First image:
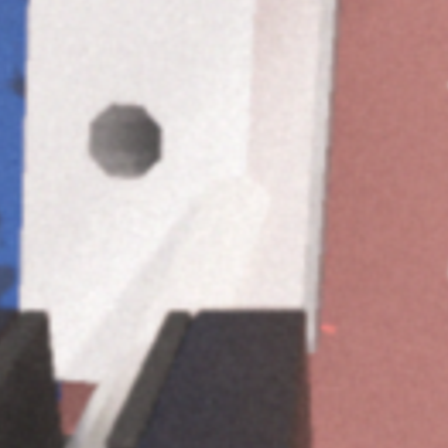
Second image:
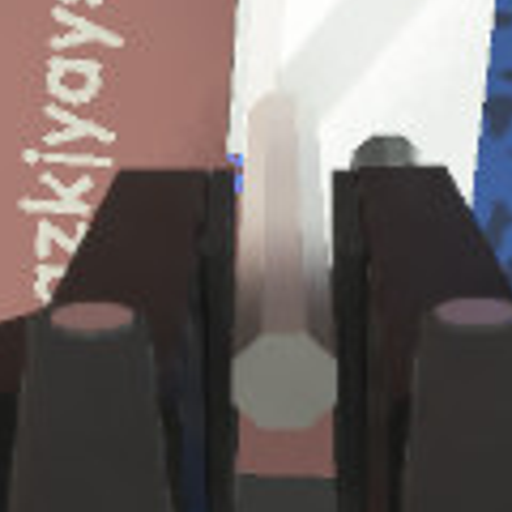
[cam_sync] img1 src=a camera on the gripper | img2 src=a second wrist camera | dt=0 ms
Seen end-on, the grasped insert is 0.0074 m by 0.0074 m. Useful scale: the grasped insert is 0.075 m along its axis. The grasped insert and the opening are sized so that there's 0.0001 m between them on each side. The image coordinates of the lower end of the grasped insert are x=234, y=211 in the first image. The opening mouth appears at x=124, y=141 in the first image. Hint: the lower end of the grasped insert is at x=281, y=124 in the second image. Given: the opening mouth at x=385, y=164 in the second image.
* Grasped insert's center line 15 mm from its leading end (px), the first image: x=213, y=260
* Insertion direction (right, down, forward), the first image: [0.07, -0.17, 0.98]
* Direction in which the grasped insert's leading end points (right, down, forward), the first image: [0.00, -0.40, 0.92]
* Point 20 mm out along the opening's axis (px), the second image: x=408, y=258
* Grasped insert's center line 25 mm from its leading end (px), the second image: x=282, y=189
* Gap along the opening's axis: 2.3 mm
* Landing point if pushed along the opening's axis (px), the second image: x=280, y=114
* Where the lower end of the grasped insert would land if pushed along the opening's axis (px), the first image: x=239, y=210

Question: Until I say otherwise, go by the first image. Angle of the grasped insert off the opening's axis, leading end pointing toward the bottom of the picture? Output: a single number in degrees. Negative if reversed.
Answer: -14

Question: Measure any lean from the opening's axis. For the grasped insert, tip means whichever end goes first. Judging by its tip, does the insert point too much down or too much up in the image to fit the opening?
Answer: up

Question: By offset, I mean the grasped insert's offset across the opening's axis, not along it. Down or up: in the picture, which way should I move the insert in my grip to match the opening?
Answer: up

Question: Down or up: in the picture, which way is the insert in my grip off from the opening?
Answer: down

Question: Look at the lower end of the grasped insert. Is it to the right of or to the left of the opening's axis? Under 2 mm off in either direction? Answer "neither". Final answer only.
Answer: Right

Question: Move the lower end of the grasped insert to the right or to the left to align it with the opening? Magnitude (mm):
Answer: Left, 11.5 mm
